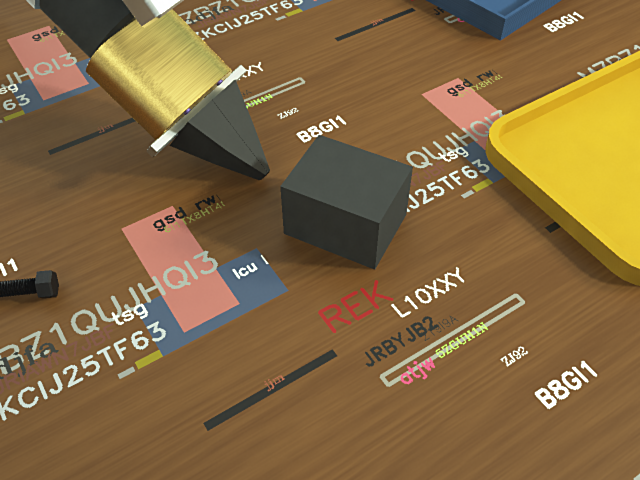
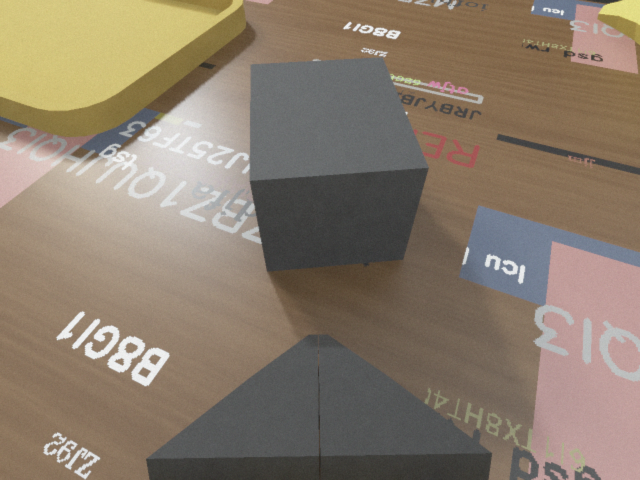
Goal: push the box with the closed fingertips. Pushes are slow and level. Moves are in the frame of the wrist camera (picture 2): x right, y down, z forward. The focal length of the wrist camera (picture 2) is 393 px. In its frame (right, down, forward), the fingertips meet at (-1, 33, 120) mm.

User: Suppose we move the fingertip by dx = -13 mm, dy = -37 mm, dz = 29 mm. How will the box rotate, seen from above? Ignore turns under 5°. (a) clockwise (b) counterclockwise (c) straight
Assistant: a

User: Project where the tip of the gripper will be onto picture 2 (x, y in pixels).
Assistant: (283, 230)

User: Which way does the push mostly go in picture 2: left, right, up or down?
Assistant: up
